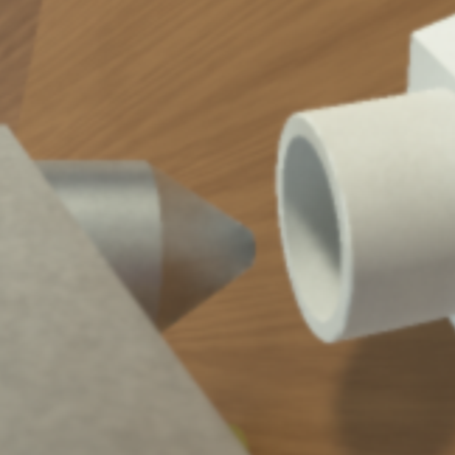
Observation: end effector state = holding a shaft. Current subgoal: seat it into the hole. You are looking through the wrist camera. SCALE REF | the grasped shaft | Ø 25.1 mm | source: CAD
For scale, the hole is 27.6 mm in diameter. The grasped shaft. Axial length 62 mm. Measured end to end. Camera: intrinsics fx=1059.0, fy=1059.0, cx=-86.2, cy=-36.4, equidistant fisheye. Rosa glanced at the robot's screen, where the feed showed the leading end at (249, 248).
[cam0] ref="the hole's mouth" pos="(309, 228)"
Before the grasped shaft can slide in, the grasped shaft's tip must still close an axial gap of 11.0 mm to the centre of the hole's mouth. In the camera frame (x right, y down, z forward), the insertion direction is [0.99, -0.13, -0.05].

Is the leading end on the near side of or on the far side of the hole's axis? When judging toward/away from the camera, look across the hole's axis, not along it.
Near side

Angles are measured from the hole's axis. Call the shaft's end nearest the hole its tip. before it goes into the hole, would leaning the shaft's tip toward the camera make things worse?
no

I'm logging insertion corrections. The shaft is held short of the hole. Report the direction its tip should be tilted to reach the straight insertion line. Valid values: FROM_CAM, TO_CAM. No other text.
TO_CAM

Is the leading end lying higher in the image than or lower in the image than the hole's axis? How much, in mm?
Lower, 1.3 mm

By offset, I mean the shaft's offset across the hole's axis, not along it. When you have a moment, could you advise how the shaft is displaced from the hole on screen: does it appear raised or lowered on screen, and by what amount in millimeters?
Lowered, 1.3 mm

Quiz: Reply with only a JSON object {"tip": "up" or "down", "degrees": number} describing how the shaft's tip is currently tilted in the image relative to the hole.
{"tip": "down", "degrees": 7}

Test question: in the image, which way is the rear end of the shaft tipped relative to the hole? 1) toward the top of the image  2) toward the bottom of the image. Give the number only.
1

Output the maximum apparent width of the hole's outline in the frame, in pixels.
187 px

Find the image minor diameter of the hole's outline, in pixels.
54 px

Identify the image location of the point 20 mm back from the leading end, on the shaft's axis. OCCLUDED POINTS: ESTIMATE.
(106, 252)

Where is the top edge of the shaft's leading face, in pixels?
(249, 229)

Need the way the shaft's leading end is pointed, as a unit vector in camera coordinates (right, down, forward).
[1.00, 0.01, -0.03]

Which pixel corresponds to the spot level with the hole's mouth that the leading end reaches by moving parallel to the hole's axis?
(324, 235)

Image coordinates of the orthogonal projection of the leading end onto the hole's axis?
(237, 241)
